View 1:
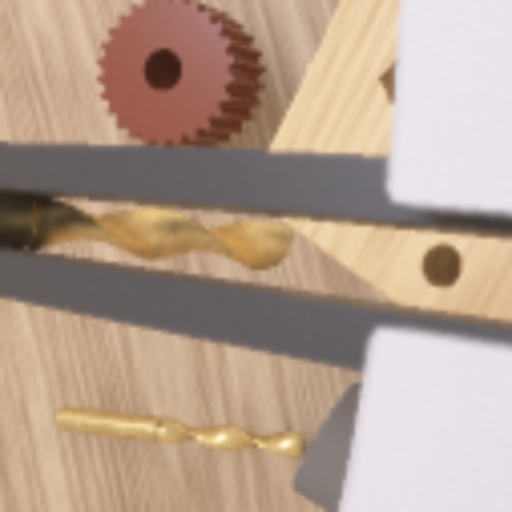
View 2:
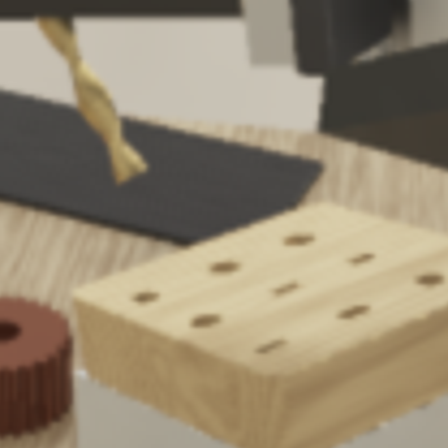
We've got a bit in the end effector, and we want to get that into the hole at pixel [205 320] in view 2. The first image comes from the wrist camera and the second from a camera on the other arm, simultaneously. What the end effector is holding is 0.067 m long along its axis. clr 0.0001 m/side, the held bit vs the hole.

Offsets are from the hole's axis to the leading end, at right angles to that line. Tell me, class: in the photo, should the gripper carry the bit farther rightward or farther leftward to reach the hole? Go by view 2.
It should carry it farther rightward.
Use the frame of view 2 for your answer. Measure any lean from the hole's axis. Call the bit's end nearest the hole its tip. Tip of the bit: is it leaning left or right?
Right.
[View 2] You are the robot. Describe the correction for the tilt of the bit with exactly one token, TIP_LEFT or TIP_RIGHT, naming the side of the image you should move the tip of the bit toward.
TIP_LEFT
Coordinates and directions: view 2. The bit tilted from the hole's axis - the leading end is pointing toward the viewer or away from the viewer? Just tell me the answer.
Toward
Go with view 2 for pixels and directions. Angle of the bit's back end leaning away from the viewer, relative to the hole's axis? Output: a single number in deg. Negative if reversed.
11
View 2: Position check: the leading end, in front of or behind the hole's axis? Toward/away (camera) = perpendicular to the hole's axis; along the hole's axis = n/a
Behind
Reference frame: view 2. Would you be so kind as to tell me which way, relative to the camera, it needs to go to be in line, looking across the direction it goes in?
Toward the camera
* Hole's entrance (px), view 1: (441, 266)
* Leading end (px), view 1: (282, 248)
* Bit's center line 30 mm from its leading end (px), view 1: (81, 227)
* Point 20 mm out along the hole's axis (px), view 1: (390, 259)
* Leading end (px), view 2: (131, 175)
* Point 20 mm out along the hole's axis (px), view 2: (193, 224)
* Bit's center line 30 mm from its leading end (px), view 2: (58, 27)
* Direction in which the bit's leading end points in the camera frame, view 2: [0.42, 0.85, 0.31]
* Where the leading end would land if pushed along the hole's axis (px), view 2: (152, 316)
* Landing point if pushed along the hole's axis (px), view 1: (373, 260)
